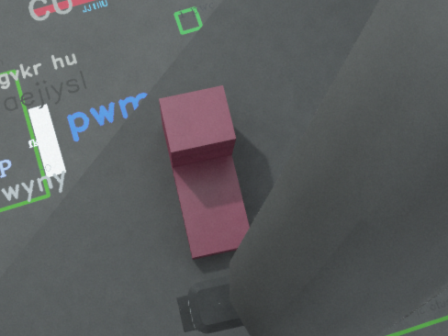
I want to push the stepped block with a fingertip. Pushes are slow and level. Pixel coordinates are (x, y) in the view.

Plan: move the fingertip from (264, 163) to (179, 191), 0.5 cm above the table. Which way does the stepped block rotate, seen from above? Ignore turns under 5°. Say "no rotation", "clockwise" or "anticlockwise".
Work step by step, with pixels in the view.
In the view, it goes mostly left.
The center of mass is at (201, 154). Projected to the push's height, it's at (200, 160).
The push's line passes below the center of mass.
Pushing left, below the center of mass, turns it clockwise.
Answer: clockwise
